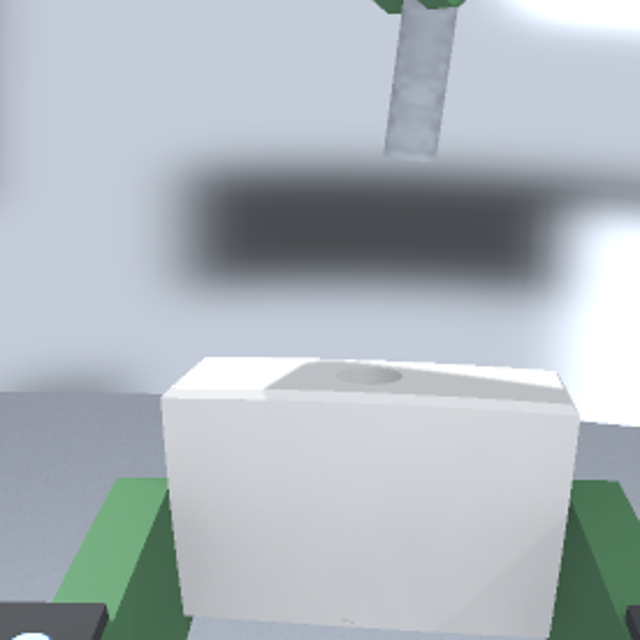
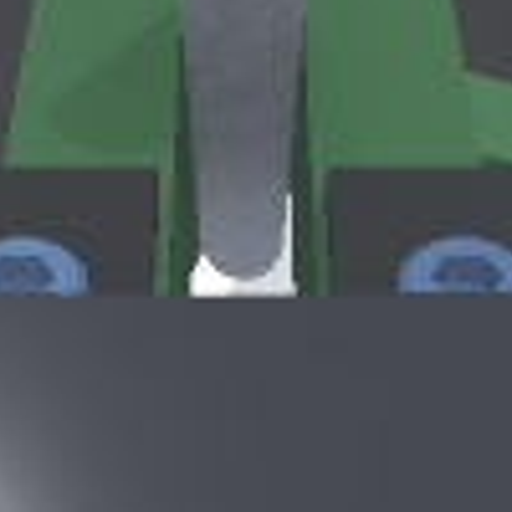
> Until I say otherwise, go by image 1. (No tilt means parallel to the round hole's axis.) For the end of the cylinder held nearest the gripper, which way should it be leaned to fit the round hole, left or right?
left
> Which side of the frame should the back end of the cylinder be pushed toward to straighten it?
Left
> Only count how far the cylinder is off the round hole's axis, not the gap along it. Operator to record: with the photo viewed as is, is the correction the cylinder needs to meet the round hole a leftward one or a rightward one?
Leftward
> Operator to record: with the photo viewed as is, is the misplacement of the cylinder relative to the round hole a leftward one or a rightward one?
Rightward
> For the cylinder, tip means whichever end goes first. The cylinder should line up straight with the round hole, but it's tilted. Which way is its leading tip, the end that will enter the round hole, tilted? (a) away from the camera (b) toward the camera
a
